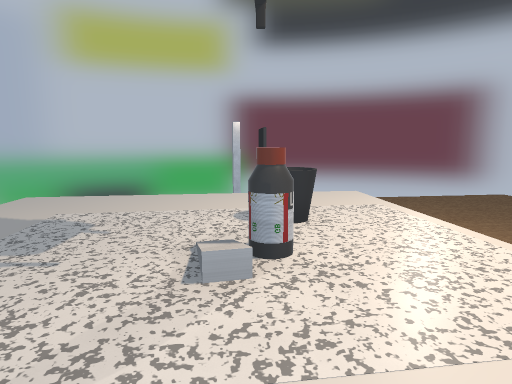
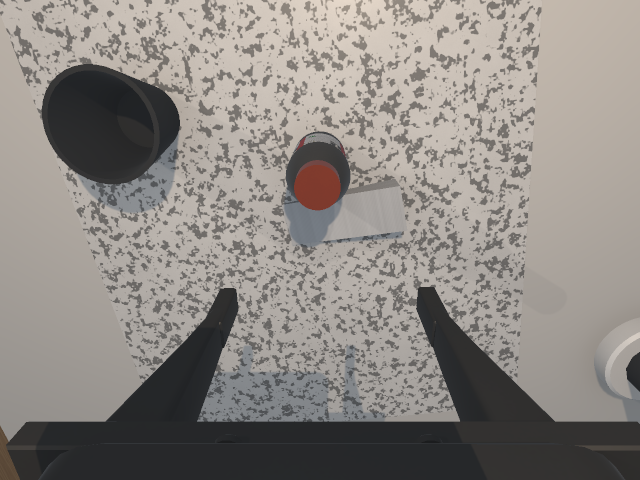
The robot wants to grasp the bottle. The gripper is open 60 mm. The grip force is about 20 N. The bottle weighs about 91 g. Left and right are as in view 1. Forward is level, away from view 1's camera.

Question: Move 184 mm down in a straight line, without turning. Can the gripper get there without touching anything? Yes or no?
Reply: No
